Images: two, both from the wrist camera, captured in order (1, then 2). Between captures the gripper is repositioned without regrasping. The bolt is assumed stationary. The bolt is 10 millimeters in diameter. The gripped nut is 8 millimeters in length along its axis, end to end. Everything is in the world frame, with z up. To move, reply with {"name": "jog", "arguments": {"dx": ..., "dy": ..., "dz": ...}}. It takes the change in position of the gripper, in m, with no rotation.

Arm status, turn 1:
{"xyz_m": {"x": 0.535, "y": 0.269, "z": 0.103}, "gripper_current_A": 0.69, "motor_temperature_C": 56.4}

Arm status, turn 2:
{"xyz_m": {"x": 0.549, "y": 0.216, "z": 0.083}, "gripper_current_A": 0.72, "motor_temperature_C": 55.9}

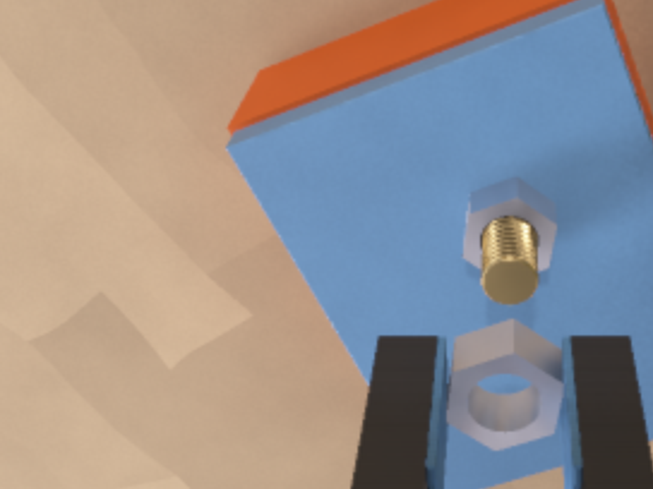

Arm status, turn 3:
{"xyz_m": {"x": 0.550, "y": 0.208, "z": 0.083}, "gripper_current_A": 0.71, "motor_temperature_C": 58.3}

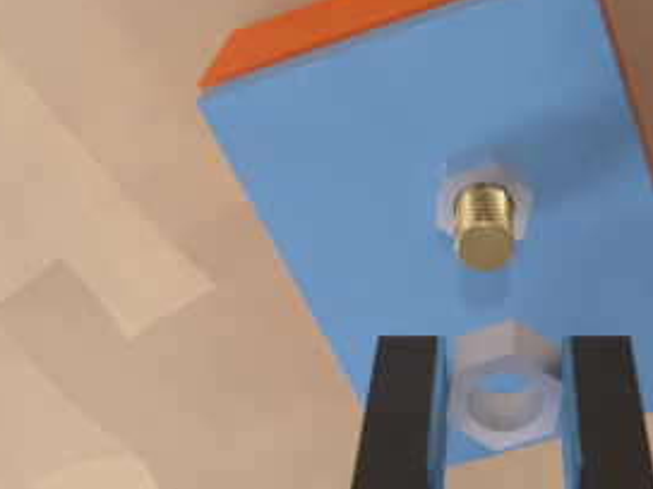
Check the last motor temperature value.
58.3 C
